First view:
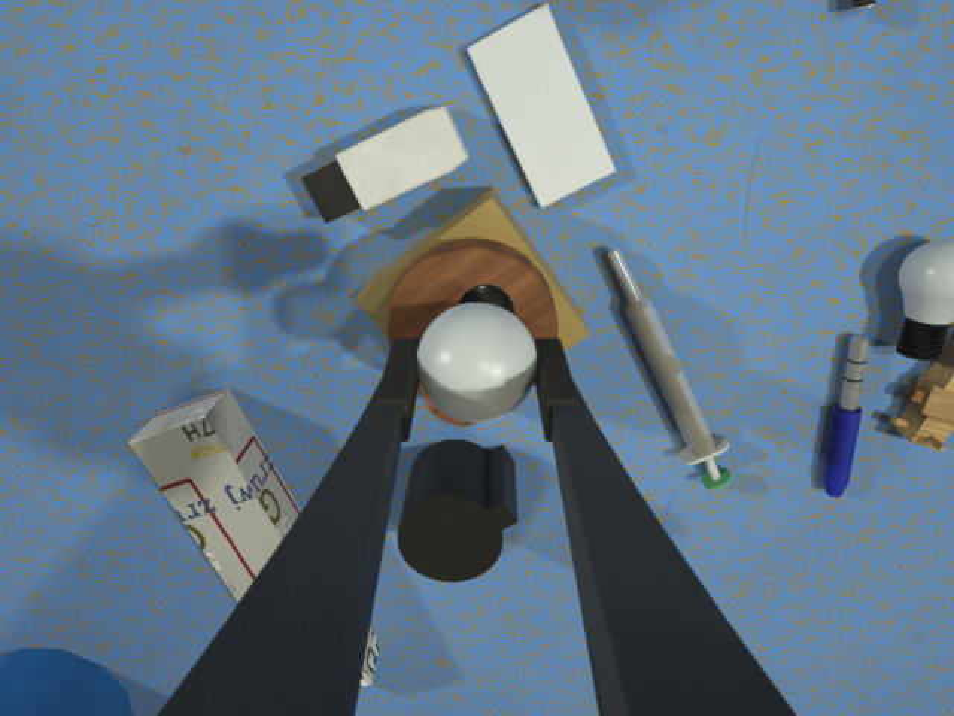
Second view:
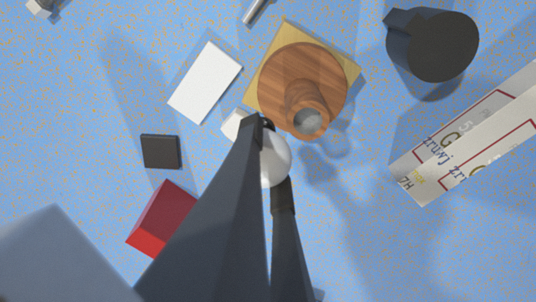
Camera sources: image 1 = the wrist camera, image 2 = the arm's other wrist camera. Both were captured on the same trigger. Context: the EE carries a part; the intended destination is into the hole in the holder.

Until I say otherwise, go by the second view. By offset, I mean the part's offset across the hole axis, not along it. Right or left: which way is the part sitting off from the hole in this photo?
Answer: left
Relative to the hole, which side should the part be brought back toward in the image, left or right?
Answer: Right
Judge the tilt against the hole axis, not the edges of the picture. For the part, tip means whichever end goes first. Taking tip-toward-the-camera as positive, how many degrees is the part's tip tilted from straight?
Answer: 2 degrees
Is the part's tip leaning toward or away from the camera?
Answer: It's leaning toward the camera.
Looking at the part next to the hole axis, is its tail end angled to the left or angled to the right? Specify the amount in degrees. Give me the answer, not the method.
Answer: right, 3 deg
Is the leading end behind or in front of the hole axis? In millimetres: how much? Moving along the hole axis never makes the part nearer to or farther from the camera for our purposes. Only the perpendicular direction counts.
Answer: behind, 1.8 mm
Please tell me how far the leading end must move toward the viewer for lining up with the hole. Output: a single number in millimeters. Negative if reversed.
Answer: 1.8
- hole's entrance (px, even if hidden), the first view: (462, 389)
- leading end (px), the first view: (486, 309)
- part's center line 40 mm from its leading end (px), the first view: (472, 387)
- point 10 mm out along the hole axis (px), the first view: (460, 407)
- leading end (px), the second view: (261, 128)
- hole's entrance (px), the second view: (307, 121)
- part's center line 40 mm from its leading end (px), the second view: (263, 172)
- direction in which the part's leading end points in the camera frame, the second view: [-0.03, -0.49, 0.87]
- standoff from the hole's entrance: 1.1 mm
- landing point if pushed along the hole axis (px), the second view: (261, 127)
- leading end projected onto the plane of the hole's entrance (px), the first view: (486, 308)
